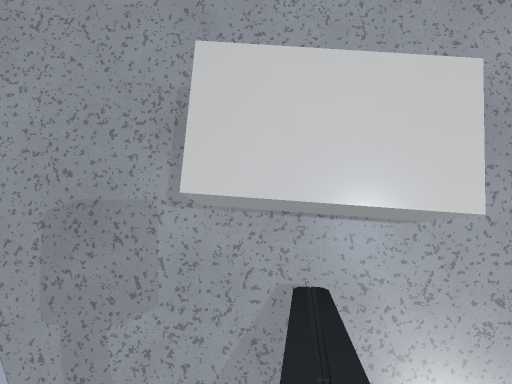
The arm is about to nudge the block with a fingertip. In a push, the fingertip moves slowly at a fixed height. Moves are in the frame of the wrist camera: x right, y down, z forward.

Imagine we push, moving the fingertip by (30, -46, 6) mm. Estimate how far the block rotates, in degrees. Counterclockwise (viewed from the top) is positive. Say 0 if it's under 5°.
19
